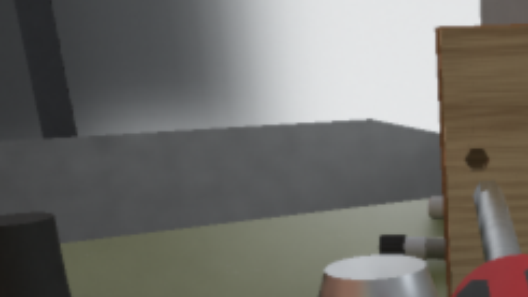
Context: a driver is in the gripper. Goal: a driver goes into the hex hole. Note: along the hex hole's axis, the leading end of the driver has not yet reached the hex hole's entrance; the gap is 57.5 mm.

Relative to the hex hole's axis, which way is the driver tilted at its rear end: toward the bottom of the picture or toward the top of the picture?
Down

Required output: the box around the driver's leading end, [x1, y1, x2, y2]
[475, 181, 500, 204]

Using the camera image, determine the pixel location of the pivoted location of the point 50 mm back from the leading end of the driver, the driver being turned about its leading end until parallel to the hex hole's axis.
(504, 237)

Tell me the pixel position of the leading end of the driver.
(488, 193)

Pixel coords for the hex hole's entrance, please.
(477, 160)

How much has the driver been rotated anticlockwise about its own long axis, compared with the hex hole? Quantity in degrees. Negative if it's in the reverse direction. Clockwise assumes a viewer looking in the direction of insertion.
5

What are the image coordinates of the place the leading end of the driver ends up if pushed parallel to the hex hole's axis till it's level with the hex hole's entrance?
(476, 162)

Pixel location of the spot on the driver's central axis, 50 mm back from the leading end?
(505, 267)
